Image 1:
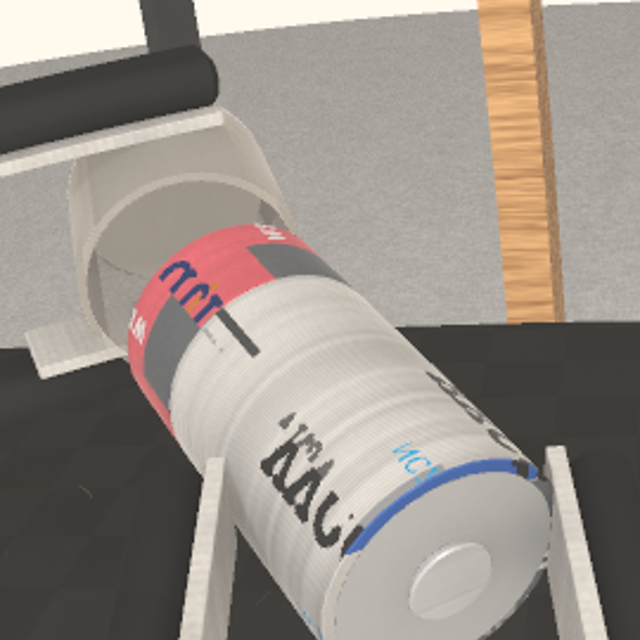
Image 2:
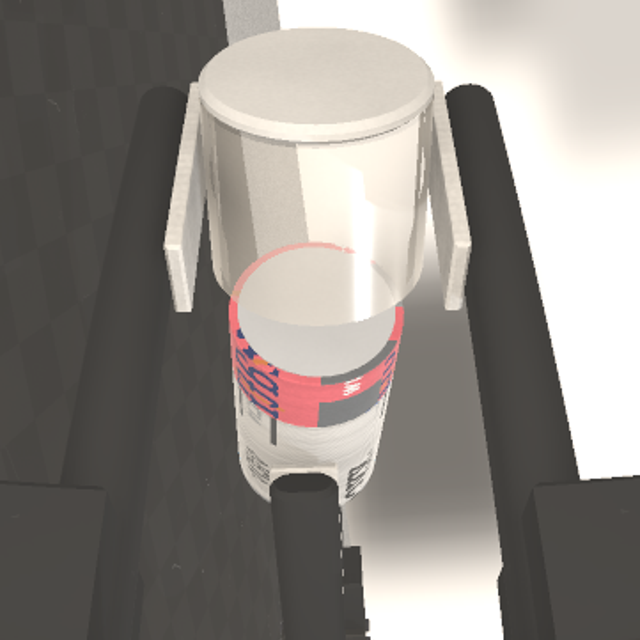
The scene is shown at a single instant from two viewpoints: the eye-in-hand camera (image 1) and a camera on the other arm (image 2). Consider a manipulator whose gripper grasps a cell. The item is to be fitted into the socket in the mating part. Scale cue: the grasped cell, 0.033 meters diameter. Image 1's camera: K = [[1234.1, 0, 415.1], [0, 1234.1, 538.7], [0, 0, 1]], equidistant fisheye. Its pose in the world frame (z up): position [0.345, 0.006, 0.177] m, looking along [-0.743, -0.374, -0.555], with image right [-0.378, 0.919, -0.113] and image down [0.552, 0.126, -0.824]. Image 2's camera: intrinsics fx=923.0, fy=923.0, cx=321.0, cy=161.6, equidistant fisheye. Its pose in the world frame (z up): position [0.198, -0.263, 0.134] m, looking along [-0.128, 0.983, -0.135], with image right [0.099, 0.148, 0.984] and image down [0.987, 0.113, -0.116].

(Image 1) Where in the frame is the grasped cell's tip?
[229, 322]
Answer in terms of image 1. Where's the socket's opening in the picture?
[193, 277]
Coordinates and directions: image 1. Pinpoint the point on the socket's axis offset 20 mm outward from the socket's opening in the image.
[211, 342]
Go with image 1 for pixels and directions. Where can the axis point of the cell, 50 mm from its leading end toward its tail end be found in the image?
[399, 521]
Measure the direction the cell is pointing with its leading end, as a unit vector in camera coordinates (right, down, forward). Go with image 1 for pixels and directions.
[-0.52, -0.60, 0.61]
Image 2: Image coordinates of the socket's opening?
[317, 256]
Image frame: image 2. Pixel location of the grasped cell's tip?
[316, 308]
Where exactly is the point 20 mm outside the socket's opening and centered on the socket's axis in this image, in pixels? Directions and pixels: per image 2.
[318, 341]
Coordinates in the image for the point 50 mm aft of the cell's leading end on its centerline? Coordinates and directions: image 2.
[308, 431]
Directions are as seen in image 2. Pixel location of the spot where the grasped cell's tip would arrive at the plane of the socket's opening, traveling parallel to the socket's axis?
[315, 244]
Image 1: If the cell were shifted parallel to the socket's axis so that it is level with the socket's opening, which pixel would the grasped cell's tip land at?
[214, 275]
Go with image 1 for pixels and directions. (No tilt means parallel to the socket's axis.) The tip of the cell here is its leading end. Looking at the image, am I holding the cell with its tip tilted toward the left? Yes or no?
Yes
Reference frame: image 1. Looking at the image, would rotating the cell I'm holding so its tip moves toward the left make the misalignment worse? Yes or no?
Yes
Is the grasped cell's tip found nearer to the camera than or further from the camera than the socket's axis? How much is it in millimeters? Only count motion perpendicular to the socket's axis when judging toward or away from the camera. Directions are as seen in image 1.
Further, 1 mm
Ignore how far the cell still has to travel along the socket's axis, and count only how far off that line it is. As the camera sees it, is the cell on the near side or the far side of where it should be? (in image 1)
the far side
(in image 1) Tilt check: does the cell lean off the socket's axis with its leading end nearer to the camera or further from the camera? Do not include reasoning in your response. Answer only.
Nearer
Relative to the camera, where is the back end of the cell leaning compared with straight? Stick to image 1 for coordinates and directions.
Away from the camera
